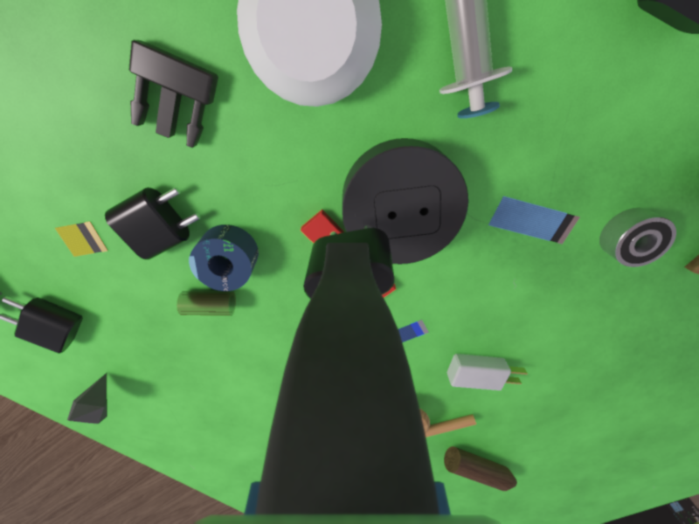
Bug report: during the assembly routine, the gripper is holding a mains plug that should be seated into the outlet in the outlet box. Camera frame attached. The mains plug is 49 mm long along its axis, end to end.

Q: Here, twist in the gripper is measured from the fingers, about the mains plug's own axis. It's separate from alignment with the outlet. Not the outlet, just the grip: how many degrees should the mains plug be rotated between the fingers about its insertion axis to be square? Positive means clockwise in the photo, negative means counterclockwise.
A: 13°

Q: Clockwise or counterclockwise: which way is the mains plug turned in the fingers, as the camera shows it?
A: counterclockwise

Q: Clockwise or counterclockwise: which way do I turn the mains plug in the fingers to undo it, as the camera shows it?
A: clockwise

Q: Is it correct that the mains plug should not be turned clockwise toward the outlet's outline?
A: No

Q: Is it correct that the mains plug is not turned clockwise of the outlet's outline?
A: Yes

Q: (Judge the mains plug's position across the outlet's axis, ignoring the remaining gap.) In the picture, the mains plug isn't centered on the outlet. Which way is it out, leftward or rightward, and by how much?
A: Leftward, 33.8 mm
